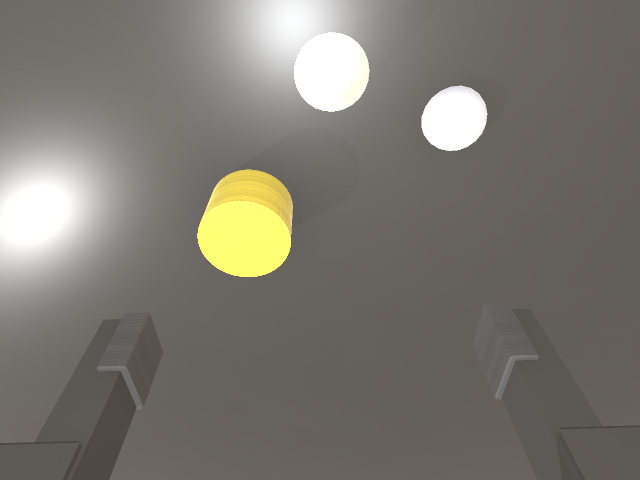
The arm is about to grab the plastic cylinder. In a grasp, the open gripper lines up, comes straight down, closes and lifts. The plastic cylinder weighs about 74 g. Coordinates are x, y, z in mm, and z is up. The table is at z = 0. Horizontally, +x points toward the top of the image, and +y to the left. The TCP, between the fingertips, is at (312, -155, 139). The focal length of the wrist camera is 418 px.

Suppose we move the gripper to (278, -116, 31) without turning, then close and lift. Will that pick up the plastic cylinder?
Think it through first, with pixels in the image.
Open fingertips: (159, 235) and (337, 231)
Their height above the table: 31 mm
Way in: clear.
The fingers overlap it by 8 mm from their tips.
Width at the pads: 51 mm
Once gripped, the pads press on it head-on.
Weight: about 74 g
Center of mass: (248, 223), 0 mm horizontally from the middle of where it's gripped
The pads can hold that.
Answer: Yes

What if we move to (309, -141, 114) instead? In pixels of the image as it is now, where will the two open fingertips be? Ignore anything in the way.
(142, 286) and (417, 280)

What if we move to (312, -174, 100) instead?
(236, 259) and (493, 252)

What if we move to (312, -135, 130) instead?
(106, 315) and (411, 307)

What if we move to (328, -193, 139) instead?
(275, 293) and (615, 284)

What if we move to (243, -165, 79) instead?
(238, 337) and (431, 332)
